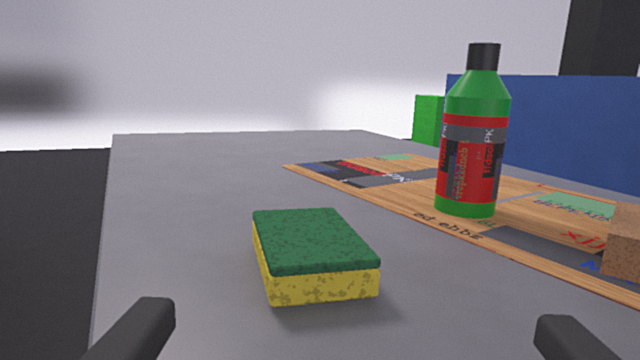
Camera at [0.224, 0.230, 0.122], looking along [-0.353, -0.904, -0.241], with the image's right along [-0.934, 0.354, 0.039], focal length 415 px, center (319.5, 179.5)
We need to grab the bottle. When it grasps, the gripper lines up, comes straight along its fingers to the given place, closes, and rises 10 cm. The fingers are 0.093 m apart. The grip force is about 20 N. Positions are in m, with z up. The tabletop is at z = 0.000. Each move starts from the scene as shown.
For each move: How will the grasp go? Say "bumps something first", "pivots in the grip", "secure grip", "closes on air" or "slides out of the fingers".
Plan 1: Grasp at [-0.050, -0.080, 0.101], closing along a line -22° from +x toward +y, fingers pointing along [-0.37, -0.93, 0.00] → secure grip
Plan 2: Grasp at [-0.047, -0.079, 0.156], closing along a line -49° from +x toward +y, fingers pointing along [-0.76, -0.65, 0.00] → slides out of the fingers
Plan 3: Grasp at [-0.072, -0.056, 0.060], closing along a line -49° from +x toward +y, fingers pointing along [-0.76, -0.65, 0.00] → bumps something first
